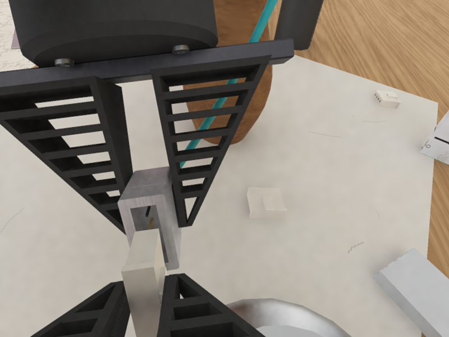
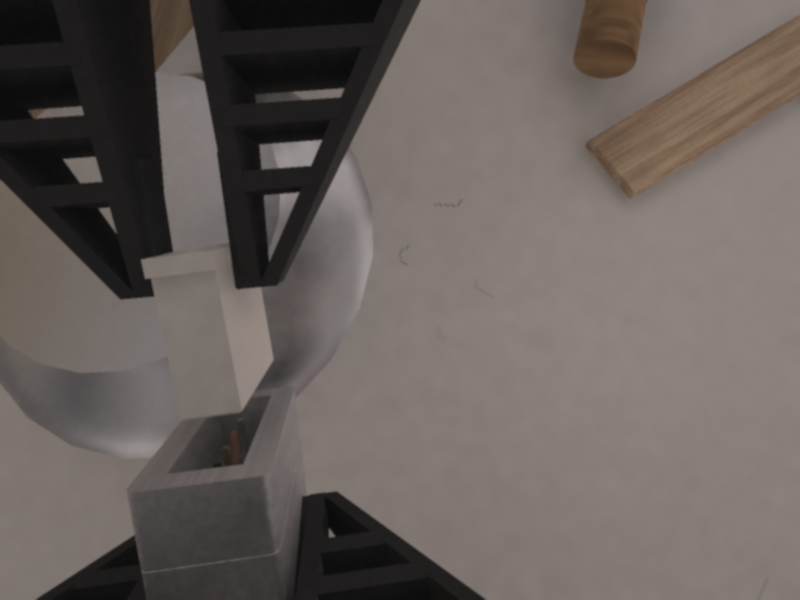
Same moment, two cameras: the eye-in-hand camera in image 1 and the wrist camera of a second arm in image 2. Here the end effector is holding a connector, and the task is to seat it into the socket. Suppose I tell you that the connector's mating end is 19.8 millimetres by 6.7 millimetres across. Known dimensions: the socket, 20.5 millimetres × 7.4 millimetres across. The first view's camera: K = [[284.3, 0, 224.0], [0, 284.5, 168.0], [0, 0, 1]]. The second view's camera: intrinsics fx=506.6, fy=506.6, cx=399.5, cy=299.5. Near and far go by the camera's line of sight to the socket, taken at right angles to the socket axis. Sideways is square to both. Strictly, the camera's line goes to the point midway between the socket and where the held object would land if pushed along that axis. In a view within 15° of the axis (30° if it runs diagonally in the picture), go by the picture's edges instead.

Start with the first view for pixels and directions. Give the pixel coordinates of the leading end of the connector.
[152, 258]
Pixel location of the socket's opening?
[150, 236]
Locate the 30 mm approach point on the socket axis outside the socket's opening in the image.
[129, 320]
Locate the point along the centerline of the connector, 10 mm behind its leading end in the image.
[148, 281]
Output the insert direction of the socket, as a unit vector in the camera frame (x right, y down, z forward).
[-0.11, -0.34, 0.93]
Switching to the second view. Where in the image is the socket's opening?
[228, 427]
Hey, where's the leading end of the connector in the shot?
[234, 387]
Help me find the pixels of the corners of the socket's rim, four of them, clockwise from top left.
[217, 401], [271, 395], [243, 464], [167, 473]
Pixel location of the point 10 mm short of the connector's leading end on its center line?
[220, 312]
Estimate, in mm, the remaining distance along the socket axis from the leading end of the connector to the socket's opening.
3.3 mm
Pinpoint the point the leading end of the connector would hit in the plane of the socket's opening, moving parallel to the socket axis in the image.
[238, 411]
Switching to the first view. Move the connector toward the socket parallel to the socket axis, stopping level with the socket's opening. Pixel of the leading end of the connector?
[153, 251]
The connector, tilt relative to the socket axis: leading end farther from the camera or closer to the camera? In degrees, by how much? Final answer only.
1.5 deg farther
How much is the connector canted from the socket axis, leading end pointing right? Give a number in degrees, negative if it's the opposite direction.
-2.0
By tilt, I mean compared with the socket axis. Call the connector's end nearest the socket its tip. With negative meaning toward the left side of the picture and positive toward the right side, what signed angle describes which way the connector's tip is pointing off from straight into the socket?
-2.0°
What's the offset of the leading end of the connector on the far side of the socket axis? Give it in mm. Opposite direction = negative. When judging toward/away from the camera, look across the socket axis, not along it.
5.1
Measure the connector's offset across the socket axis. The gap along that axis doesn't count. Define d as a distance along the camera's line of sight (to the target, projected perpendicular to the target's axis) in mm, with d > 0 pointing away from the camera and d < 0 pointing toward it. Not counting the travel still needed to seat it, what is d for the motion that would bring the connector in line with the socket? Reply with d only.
-5.1
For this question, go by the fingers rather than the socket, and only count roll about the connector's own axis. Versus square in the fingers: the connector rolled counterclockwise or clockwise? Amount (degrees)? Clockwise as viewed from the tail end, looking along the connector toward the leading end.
0.0 deg
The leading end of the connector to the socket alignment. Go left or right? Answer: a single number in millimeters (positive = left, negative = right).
1.9
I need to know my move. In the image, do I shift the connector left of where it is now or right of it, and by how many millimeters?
Left of it, 1.9 mm
